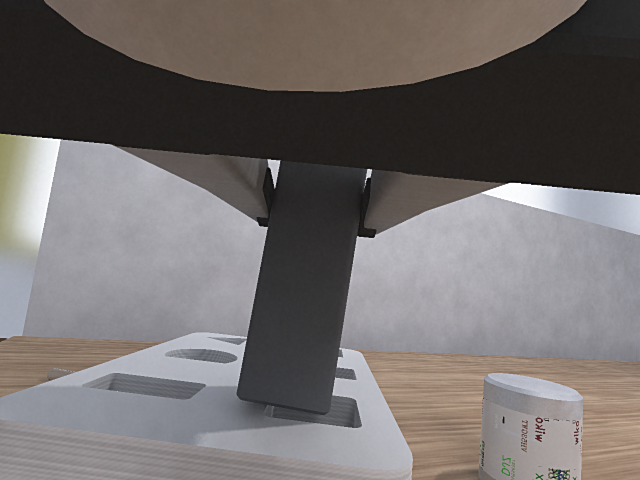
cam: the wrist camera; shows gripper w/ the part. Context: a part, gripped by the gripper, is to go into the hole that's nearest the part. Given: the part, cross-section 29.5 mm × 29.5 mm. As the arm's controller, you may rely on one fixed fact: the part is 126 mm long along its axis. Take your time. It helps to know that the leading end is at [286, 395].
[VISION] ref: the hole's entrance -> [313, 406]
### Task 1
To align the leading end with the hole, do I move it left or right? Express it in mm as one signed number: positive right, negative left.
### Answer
9.6
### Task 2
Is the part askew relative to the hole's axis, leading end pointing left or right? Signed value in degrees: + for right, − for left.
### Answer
-3
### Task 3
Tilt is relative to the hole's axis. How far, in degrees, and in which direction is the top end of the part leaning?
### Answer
3° to the right
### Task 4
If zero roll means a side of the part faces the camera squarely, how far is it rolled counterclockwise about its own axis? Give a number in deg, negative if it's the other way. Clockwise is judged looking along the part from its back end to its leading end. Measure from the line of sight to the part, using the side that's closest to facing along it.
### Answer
-4
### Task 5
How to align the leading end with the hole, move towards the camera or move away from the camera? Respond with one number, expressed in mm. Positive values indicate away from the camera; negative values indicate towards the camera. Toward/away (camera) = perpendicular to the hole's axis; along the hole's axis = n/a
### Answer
-0.8
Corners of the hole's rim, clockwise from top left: [276, 388], [355, 398], [362, 429], [261, 416]
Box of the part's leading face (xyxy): [238, 379, 325, 415]
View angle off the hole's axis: 73°
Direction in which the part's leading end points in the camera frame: [-0.17, 0.98, -0.13]
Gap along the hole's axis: 2.1 mm
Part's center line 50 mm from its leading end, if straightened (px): [303, 250]
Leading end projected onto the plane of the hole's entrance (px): [285, 402]
